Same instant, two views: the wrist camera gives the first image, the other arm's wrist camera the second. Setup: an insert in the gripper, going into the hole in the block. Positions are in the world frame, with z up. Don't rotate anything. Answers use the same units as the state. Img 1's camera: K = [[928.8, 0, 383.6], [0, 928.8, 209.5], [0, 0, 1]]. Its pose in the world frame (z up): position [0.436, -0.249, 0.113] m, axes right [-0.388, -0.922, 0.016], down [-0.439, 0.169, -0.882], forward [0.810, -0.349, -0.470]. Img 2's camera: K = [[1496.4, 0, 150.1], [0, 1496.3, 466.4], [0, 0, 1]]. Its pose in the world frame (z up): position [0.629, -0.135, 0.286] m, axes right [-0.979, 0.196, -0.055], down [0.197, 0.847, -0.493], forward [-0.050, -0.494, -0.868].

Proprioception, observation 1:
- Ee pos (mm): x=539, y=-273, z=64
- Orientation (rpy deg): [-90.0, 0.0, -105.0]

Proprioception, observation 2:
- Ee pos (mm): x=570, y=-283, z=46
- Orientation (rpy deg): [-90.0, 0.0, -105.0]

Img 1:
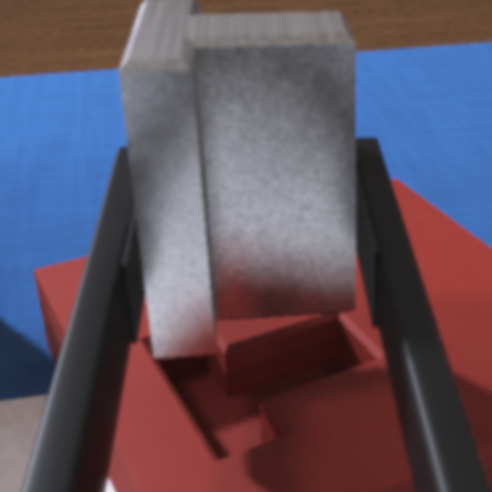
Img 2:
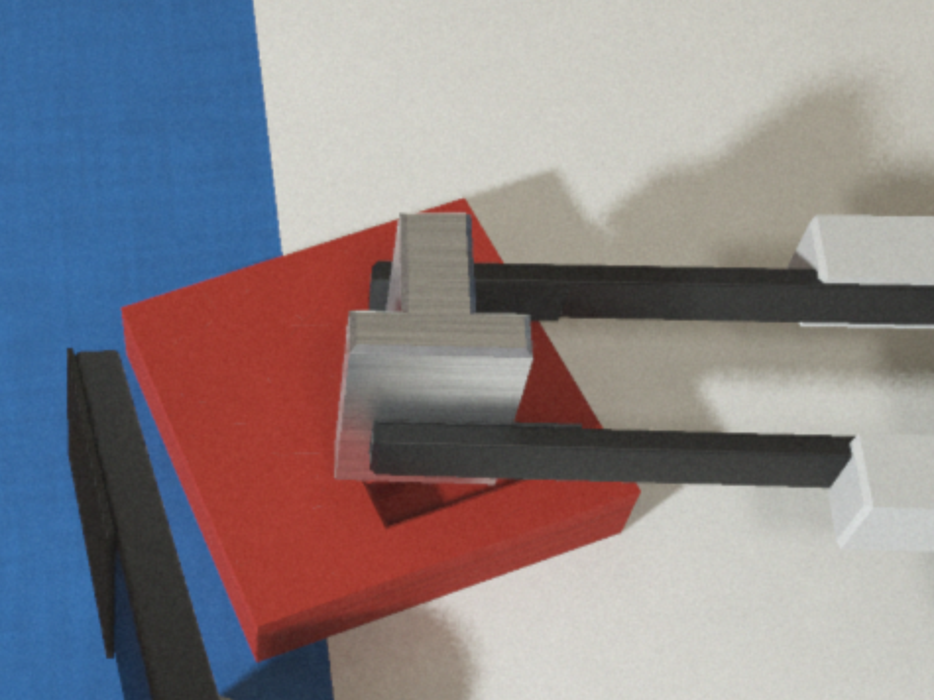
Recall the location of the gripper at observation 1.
x=539, y=-273, z=64
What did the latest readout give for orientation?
[-90.0, 0.0, -105.0]
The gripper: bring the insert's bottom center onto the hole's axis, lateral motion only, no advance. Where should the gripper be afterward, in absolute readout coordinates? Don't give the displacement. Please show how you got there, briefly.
Now at x=570, y=-283, z=46
Move by x=-4, y=-1, z=0
x: 570 - 4 = 566
y: -283 - 1 = -284
z: 46 + 0 = 46
Final answer: x=566, y=-284, z=46
